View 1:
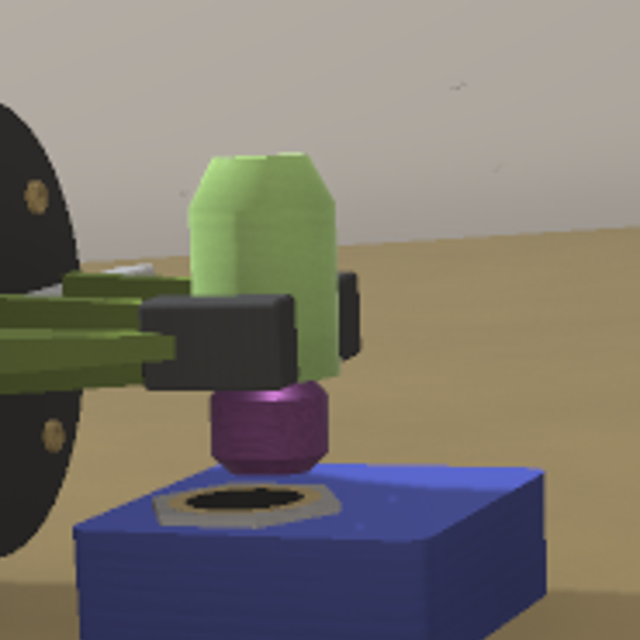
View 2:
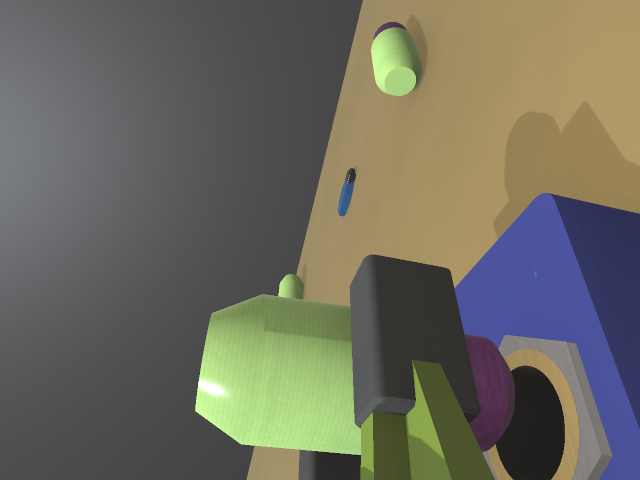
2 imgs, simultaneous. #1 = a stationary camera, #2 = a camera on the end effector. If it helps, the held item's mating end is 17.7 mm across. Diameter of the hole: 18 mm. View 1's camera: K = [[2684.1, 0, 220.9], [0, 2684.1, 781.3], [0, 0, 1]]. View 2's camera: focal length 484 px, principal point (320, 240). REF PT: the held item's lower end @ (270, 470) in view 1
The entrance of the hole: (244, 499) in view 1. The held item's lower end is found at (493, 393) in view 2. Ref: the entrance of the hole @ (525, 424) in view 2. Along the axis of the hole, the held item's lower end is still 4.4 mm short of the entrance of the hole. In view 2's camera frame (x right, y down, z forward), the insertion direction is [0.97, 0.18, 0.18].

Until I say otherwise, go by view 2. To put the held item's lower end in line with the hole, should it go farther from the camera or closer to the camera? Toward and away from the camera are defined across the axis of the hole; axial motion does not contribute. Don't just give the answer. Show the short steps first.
View 2: tip at (493, 393), hole at (525, 424)
View 1: tip at (270, 470), hole at (244, 499)
Let g be the gap along the axis, d the offset away from view 2's camera, and s the offset downward in view 2
s ≈ -4.0 mm
In view 2 it looks 4.7 mm out along the axis: 0.82 g + 0.57 d + 0.02 s = 4.7
In view 1 it looks 4.2 mm across the axis (right is positive): 0.73 d - 0.69 s = 4.2
Solving: g = 4.5 mm, d = 2.0 mm
Answer: Closer

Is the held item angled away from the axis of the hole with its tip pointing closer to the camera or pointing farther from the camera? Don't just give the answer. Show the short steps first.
Tip at (493, 393)
30 mm back along its center line: (310, 373)
If it were straight, that would be at (312, 369)
The difference has a component of 1.6 px farther from the camera
At about 1.37 px/mm, that's 1.6 / 1.37 = 1.2 mm
Its back end leans asin(1.2 / 30) = 2° that way, so its tip points closer to the camera
Answer: Closer

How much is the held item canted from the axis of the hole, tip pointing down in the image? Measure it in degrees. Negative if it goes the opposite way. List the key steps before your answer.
Tip at (493, 393)
30 mm back along its center line: (310, 373)
If it were straight, that would be at (312, 369)
The difference has a component of 4.0 px down in the image
At about 6.87 px/mm, that's 4.0 / 6.87 = 0.6 mm
Its back end leans asin(0.6 / 30) = 1° that way, so its tip points up in the image
Answer: -1
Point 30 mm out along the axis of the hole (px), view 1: (234, 298)
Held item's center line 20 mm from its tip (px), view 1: (266, 335)
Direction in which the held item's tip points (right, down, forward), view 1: [0.04, 0.97, 0.24]
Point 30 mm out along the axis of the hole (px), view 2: (341, 401)
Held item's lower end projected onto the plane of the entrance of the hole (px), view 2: (517, 397)
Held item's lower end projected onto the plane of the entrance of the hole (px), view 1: (272, 499)

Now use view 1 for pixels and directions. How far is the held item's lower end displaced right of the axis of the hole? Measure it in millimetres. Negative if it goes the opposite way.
4.2

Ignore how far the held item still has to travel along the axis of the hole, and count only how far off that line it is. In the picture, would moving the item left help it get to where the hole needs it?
Yes
